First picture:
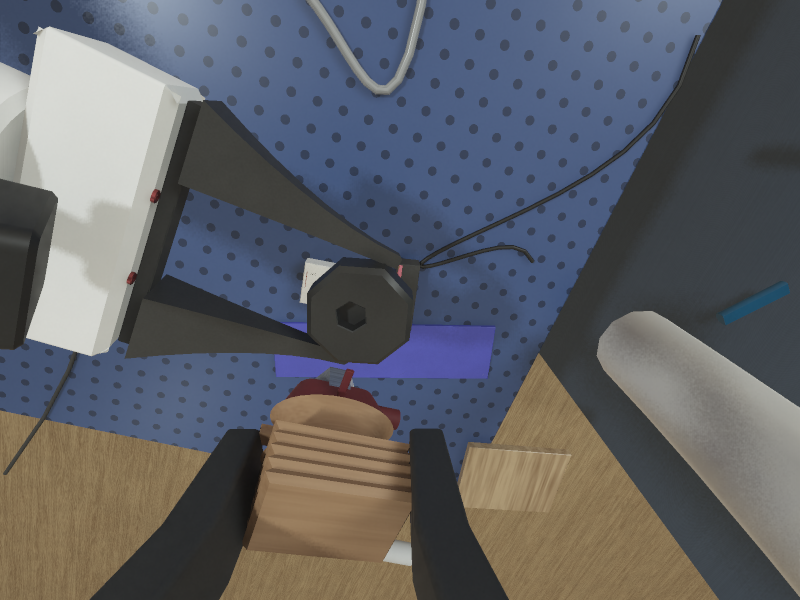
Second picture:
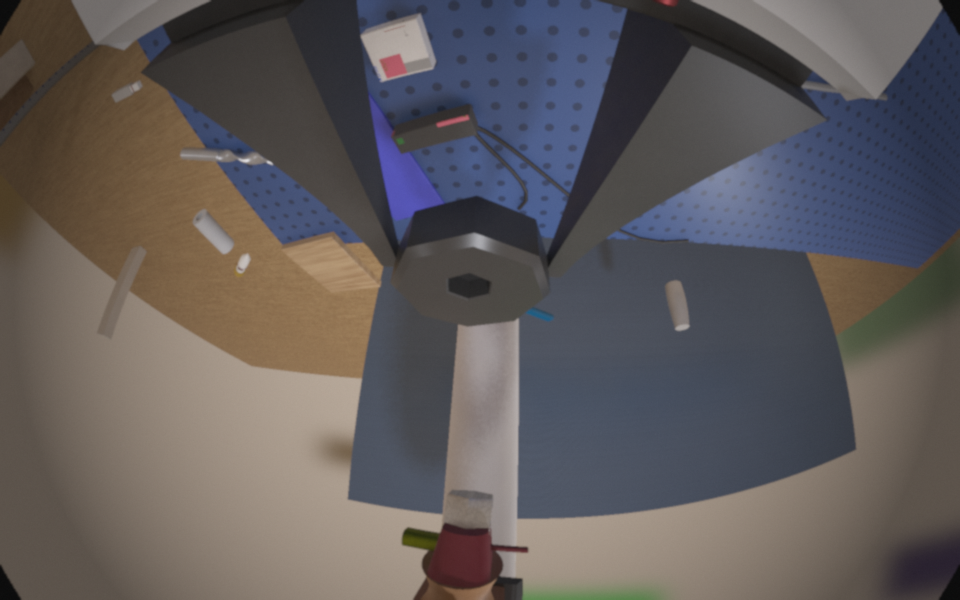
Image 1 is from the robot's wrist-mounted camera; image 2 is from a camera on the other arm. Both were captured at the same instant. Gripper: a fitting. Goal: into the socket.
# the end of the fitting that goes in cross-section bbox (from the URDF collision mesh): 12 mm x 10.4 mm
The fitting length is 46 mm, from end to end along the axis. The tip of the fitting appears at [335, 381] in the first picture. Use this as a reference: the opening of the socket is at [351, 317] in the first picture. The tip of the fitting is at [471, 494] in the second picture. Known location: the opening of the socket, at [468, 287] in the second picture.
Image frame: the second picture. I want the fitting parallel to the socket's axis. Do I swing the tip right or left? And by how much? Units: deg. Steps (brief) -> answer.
Tip at [471, 494]
20 mm back along its center line: [462, 569]
If it were straight, that would be at [467, 574]
The difference has a component of 5.3 px left
At about 4.35 px/mm, that's 5.3 / 4.35 = 1.2 mm
Its tail end leans asin(1.2 / 20) = 3° that way, so its tip points right
Final answer: Left, 3°
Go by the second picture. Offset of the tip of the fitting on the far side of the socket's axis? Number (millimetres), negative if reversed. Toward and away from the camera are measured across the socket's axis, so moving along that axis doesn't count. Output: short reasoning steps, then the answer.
The second picture: tip at [471, 494], socket at [468, 287]
The first picture: tip at [335, 381], socket at [351, 317]
Let g be the gap along the axis, d the offset away from the second picture's camera, and s the offset to the right in the second picture
s ≈ 3.4 mm
In the second picture it looks 47.1 mm out along the axis: 0.84 g + 0.54 d - 0.01 s = 47.1
In the first picture it looks 0.0 mm across the axis (right is positive): 0.98 d + 0.19 s = 0.0
Solving: g = 56.5 mm, d = -0.7 mm
Final answer: -0.7
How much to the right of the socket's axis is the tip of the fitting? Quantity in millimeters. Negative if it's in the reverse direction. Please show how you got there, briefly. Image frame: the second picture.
Tip at [471, 494], socket at [468, 287]
Gap along the axis ≈ 56.3 mm
Pushed straight in, it lands at [480, 287]
Its miss has a component of 11.7 px right
Scale that way ≈ 3.46 px/mm
Offset = 11.7 / 3.46 = 3.4 mm
Final answer: 3.4
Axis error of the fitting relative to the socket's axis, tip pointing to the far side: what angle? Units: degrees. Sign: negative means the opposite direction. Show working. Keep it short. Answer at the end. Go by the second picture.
If it were straight, the fitting would be seen about 92° from end-on
It's seen about 101° from end-on
Its tail end leans 101 - 92 = 9° to the far side, so its tip points to the near side
Final answer: -9
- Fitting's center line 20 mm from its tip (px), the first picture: [333, 431]
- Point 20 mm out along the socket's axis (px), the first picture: [345, 337]
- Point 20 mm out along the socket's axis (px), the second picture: [464, 351]
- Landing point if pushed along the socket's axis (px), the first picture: [353, 310]
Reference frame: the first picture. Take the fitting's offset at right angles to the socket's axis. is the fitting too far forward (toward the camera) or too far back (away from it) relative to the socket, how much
too far forward, 3.4 mm
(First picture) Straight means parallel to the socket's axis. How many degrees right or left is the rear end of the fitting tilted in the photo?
8° right.
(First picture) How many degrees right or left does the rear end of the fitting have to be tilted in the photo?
8° left.
